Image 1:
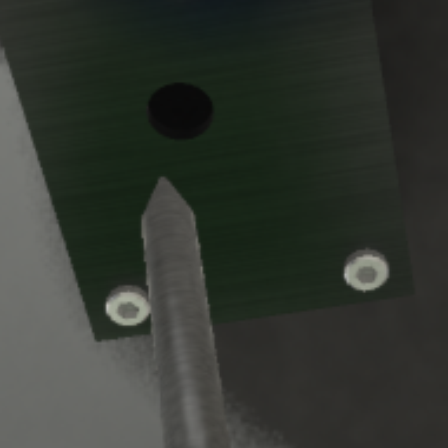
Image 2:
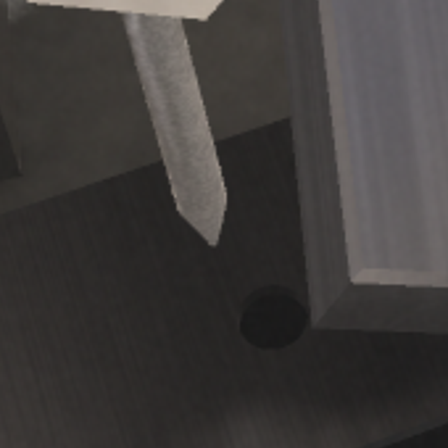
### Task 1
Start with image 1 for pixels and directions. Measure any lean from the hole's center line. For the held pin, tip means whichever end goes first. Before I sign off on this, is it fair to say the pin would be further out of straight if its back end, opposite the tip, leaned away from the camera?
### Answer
No

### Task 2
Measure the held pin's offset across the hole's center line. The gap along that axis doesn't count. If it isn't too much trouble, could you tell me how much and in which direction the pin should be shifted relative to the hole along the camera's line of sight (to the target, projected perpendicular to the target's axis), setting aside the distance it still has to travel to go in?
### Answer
4 mm away from the camera

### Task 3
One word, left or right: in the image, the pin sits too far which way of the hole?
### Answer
left

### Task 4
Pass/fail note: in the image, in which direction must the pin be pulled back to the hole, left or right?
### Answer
Right

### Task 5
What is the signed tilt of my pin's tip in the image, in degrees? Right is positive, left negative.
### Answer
-6.3°

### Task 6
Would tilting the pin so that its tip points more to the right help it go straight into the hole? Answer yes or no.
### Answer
yes
